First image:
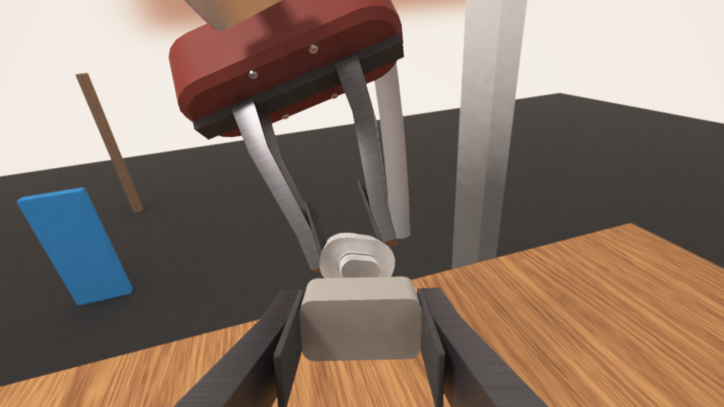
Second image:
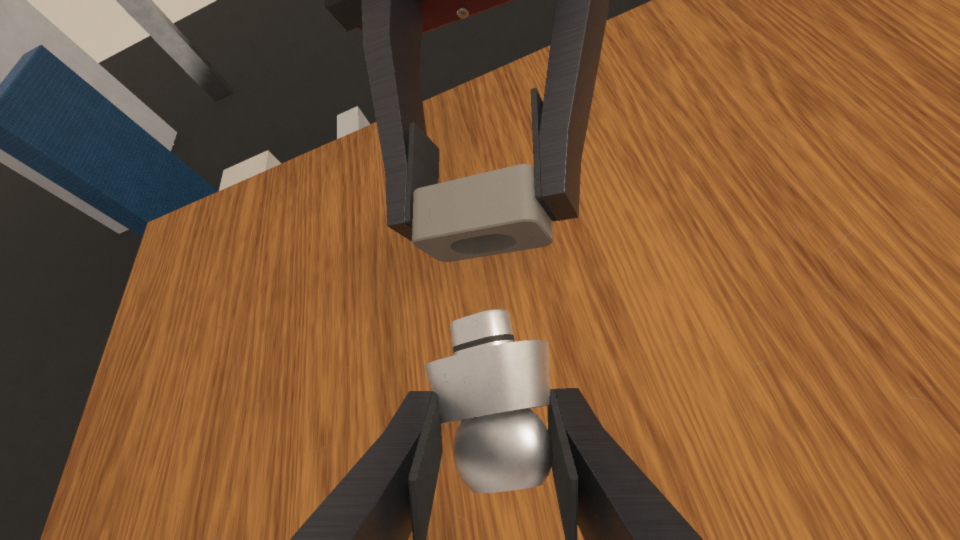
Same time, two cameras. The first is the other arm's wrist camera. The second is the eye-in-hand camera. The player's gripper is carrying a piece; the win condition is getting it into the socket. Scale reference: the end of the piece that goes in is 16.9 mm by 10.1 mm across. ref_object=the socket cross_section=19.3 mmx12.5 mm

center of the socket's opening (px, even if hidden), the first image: [360, 305]
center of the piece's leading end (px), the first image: [360, 271]
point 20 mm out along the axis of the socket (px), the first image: [360, 280]
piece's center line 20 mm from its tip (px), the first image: [354, 256]
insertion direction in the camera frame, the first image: [0.01, 0.22, -0.98]
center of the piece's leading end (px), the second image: [478, 317]
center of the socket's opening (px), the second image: [483, 244]
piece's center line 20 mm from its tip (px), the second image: [491, 395]
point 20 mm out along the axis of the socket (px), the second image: [484, 314]
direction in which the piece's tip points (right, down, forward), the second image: [-0.16, -0.93, 0.32]
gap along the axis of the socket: 22 mm
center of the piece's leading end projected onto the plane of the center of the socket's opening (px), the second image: [477, 240]
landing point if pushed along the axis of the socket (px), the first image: [361, 297]

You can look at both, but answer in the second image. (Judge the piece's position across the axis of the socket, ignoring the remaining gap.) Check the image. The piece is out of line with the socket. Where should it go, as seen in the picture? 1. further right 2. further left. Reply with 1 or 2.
1

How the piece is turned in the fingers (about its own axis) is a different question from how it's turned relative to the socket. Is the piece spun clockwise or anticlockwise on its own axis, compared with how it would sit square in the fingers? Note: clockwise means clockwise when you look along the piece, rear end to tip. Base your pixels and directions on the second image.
anticlockwise

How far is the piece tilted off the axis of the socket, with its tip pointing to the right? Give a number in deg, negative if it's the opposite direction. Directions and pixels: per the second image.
-8

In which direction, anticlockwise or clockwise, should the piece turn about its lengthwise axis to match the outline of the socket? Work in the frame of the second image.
clockwise

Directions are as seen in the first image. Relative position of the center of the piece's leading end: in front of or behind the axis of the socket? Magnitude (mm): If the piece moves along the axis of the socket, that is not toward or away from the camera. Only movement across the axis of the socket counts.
3 mm in front
